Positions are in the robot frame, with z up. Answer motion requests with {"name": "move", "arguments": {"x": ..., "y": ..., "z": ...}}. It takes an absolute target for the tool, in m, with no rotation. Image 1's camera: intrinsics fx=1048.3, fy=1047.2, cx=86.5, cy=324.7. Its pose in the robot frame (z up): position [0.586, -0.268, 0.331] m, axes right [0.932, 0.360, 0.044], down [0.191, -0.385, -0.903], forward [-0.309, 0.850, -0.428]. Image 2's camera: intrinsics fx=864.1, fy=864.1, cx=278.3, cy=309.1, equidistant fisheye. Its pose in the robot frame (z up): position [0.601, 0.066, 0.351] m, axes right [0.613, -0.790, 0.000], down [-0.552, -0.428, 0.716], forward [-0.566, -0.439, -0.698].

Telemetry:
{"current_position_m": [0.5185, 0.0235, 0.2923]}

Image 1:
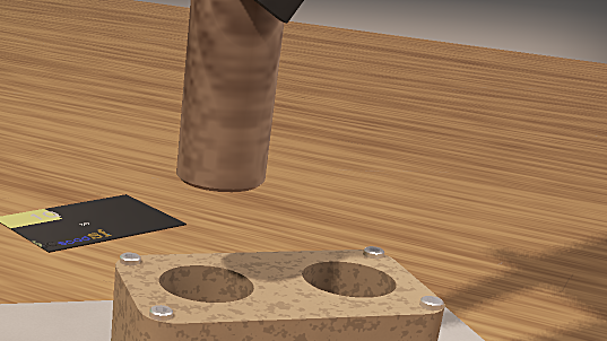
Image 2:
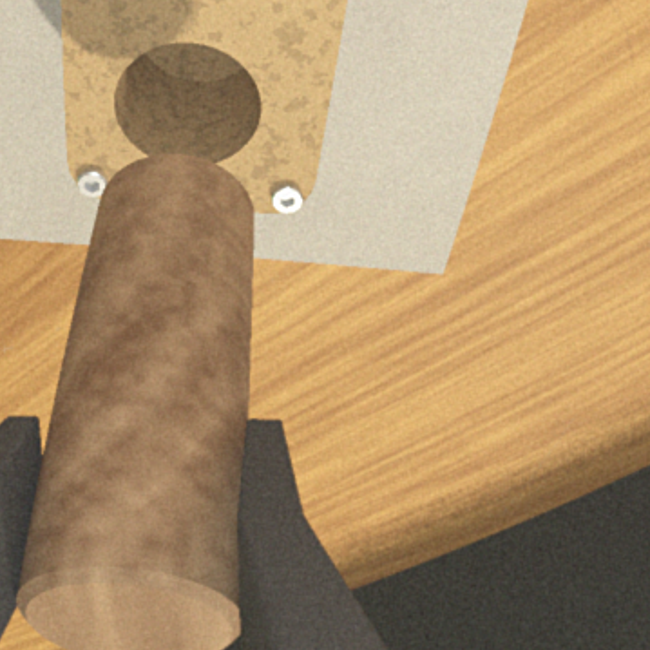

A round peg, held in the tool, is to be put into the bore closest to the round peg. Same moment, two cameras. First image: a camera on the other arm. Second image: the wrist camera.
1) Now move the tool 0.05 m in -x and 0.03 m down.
{"name": "move", "arguments": {"x": 0.4685, "y": 0.0235, "z": 0.2623}}
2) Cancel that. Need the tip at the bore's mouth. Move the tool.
{"name": "move", "arguments": {"x": 0.5174, "y": 0.0240, "z": 0.2587}}
